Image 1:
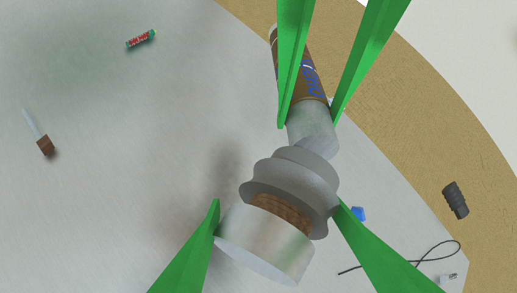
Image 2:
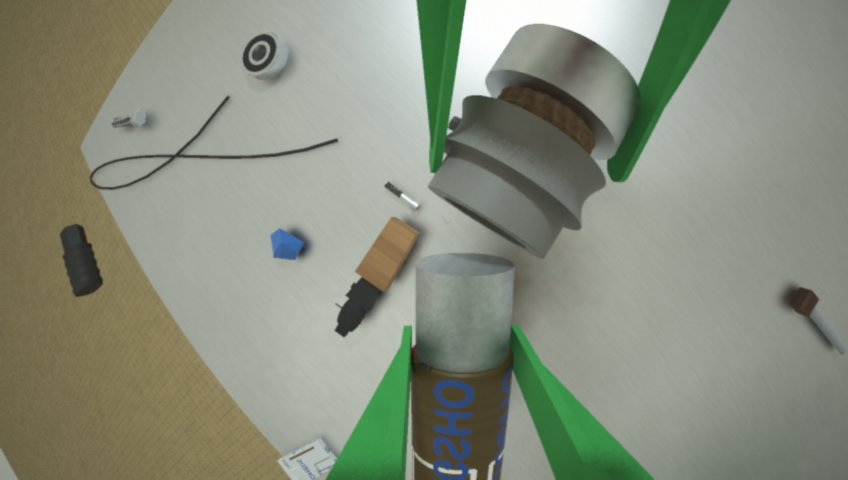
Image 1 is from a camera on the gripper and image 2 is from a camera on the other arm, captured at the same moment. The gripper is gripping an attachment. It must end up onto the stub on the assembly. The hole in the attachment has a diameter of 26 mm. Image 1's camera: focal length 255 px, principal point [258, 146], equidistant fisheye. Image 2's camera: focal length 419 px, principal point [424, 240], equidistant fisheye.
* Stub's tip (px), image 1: [315, 150]
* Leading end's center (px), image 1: [304, 172]
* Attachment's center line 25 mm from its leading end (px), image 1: [281, 213]
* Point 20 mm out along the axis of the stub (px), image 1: [322, 184]
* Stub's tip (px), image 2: [465, 263]
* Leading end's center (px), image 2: [485, 223]
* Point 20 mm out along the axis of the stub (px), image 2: [466, 185]
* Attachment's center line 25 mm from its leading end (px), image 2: [532, 145]
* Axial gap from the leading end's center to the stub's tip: 10 mm
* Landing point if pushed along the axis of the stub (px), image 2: [484, 258]
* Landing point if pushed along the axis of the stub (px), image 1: [302, 156]

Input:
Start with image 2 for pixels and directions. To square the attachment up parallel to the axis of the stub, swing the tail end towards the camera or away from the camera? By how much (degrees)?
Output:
11 degrees towards

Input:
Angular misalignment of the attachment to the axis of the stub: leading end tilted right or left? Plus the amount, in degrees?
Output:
31 degrees left

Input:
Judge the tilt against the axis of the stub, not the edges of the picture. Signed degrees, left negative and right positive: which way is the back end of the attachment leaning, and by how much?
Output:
+31°

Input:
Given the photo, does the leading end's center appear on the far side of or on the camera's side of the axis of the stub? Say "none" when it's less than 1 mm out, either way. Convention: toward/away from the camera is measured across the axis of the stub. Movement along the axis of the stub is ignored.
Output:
Far side

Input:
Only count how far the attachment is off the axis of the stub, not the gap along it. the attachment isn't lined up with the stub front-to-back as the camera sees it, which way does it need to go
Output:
forward, toward the camera
